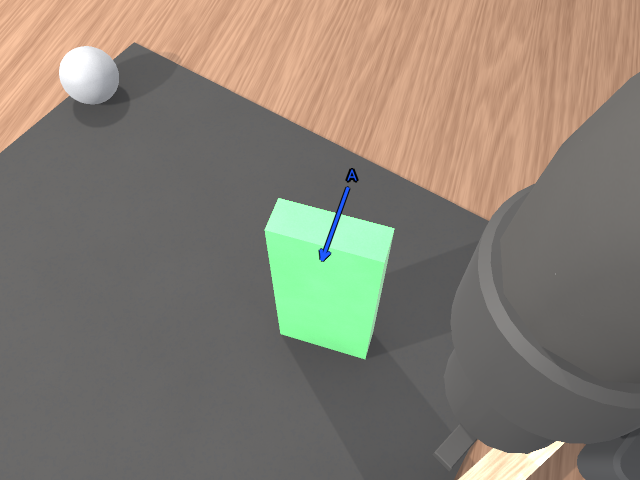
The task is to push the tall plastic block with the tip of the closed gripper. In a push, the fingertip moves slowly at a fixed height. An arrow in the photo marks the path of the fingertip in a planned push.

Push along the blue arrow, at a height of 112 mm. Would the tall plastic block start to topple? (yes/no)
yes
